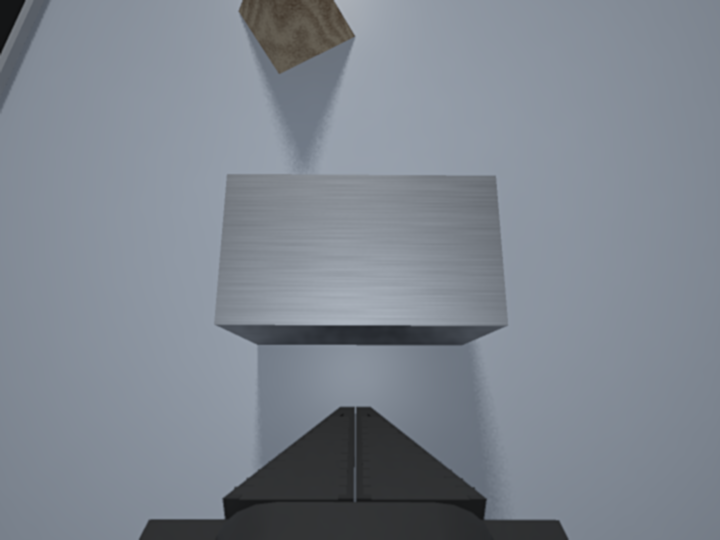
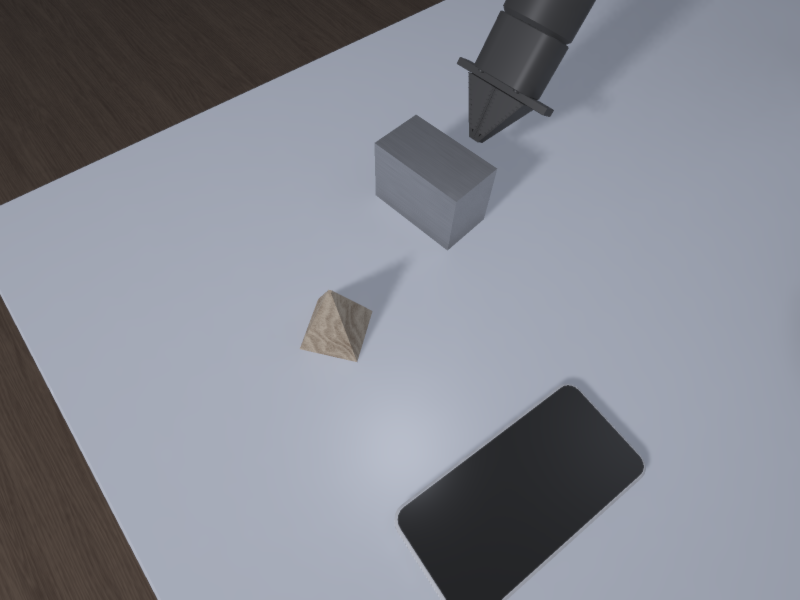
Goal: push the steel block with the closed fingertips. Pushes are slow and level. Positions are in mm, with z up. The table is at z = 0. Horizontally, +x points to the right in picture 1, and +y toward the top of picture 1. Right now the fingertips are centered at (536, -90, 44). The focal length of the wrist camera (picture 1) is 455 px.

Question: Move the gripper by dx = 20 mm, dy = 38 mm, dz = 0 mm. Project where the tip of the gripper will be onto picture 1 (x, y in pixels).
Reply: (417, 296)

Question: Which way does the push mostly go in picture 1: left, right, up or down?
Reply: up

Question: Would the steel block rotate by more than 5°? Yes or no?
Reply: Yes

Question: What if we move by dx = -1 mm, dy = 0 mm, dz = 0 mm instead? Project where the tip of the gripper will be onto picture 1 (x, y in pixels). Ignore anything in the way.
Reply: (352, 419)

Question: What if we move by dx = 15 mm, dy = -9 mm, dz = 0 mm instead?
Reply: (404, 451)

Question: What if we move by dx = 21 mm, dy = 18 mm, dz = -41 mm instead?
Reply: (406, 367)

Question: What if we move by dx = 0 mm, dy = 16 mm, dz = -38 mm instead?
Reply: (355, 371)

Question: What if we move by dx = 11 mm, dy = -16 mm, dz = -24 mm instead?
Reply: (386, 463)

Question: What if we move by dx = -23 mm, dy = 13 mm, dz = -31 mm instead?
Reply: (293, 378)
